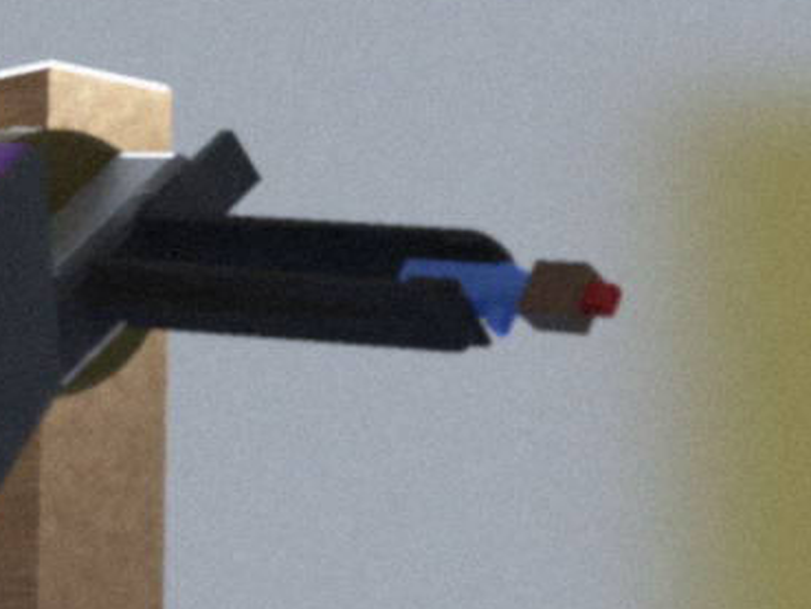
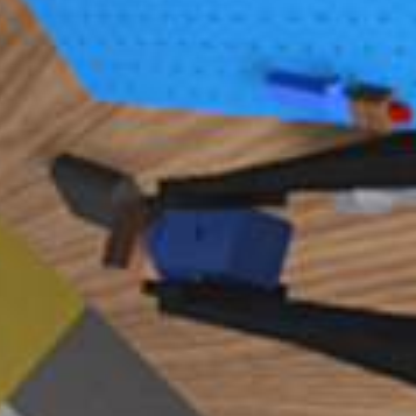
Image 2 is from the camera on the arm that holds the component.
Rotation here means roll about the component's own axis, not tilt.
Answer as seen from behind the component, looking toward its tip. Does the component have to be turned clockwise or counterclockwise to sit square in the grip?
counterclockwise
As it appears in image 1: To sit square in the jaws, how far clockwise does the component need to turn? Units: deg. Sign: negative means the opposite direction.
18
